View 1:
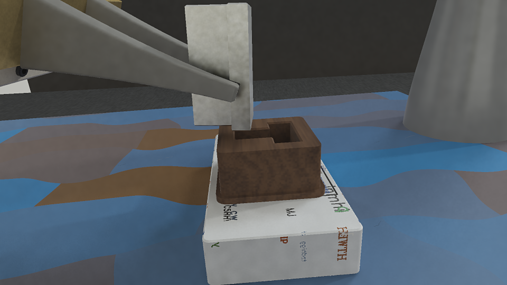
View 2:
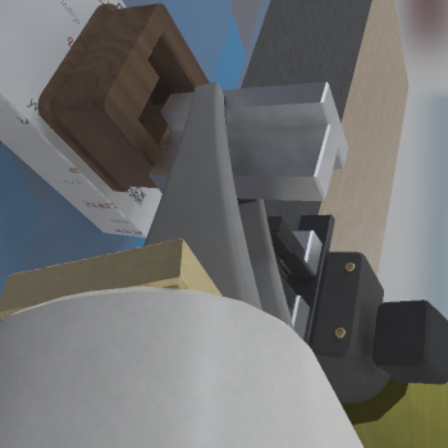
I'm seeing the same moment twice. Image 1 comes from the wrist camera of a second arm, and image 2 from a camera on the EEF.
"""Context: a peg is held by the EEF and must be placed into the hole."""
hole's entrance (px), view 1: [264, 132]
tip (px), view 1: [224, 123]
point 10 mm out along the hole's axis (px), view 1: [264, 111]
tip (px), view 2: [171, 153]
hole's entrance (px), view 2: [167, 98]
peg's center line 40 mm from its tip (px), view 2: [301, 151]
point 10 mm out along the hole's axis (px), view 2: [194, 97]
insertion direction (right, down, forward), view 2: [-0.88, -0.01, 0.47]
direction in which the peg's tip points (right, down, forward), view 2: [-0.88, 0.02, 0.47]
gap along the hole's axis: 6.9 mm
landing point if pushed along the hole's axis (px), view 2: [152, 152]
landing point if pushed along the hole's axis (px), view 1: [225, 137]
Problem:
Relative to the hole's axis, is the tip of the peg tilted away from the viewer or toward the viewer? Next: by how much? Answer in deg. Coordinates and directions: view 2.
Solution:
0 degrees
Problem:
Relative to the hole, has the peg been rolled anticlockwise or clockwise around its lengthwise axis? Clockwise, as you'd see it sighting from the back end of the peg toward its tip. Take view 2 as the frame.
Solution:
clockwise
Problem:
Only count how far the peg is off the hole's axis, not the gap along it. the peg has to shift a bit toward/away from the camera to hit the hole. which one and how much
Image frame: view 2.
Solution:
away, 8.1 mm
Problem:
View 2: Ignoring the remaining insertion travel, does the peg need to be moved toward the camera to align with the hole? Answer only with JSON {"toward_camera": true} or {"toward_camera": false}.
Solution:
{"toward_camera": false}
